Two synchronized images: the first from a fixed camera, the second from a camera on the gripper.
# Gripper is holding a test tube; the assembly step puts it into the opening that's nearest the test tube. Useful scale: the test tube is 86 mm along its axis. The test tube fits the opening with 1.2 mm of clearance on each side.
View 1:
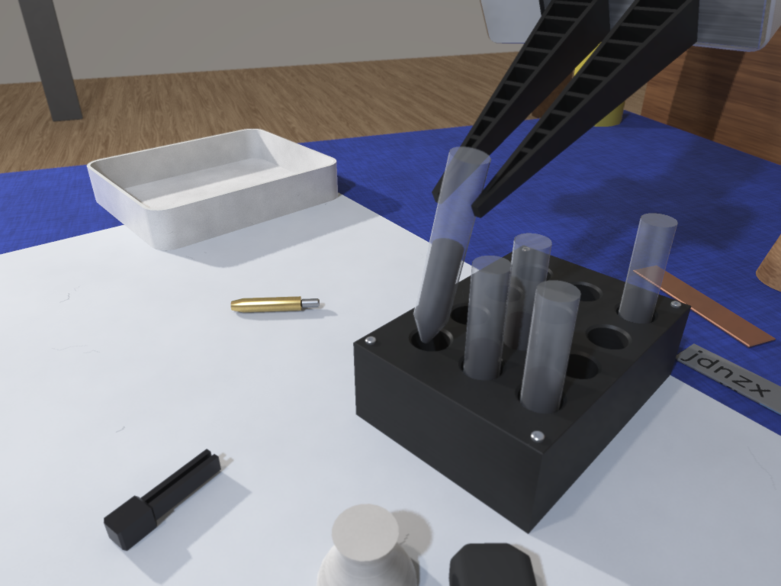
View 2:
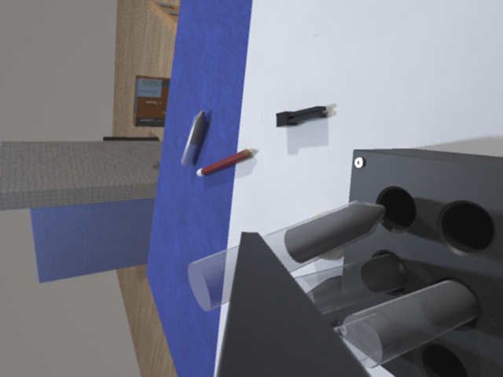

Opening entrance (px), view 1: (430, 338)
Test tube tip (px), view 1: (425, 340)
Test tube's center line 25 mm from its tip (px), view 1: (436, 294)
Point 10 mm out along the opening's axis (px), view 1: (431, 319)
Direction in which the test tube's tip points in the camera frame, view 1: [-0.15, 0.81, 0.57]
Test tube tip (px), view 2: (381, 209)
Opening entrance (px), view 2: (394, 209)
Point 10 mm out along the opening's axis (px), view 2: (378, 212)
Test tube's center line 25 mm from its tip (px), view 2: (340, 226)
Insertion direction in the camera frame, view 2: [0.86, -0.07, 0.50]
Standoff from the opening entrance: 2 mm
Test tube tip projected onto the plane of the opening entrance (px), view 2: (384, 209)
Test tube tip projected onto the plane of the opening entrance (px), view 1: (425, 343)
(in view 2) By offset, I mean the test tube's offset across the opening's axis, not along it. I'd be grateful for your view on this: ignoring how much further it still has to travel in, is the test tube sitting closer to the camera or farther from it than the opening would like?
farther
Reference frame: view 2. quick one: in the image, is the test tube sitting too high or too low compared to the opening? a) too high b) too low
a
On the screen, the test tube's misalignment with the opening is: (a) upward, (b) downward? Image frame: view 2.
(a) upward
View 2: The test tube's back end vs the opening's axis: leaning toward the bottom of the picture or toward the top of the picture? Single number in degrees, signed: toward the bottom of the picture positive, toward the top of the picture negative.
+10
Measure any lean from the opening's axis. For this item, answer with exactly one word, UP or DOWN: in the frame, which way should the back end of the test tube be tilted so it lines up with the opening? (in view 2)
UP
